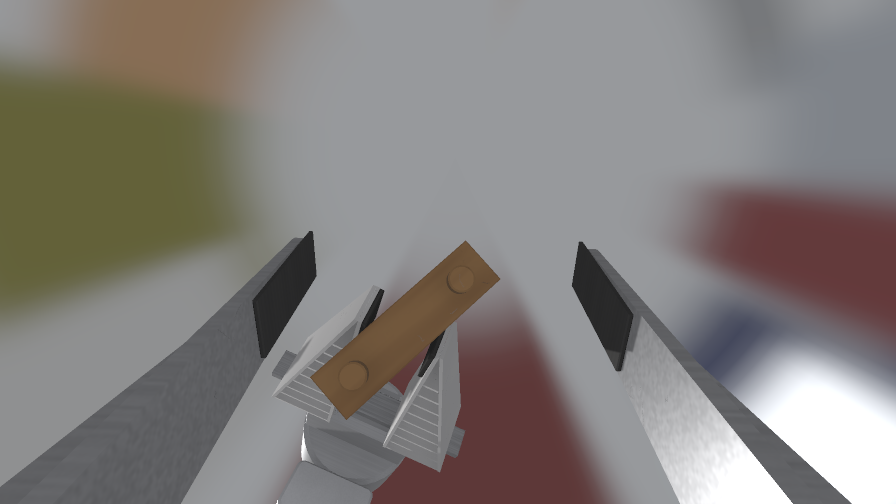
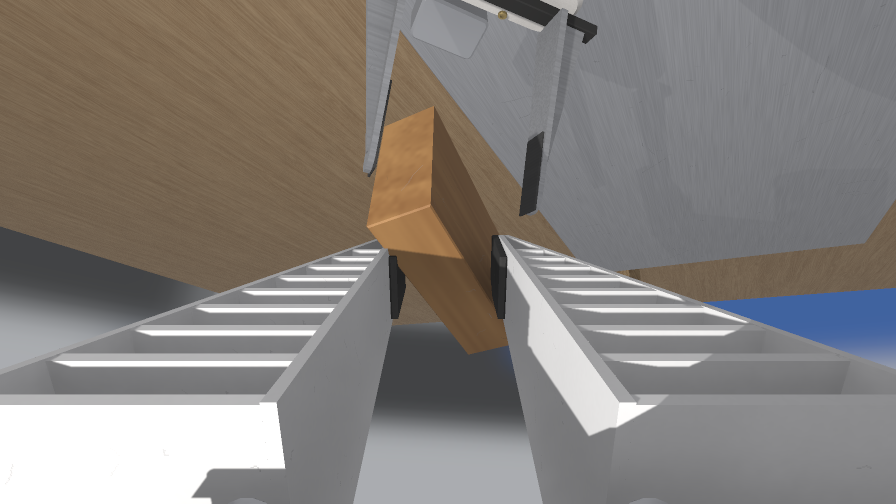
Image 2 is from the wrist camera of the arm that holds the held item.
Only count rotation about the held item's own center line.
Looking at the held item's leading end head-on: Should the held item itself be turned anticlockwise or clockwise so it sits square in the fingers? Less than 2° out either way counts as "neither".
Anticlockwise
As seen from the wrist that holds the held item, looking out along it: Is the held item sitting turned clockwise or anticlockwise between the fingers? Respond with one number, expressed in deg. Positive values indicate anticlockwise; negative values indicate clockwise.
24
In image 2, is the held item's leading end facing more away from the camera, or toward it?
Away
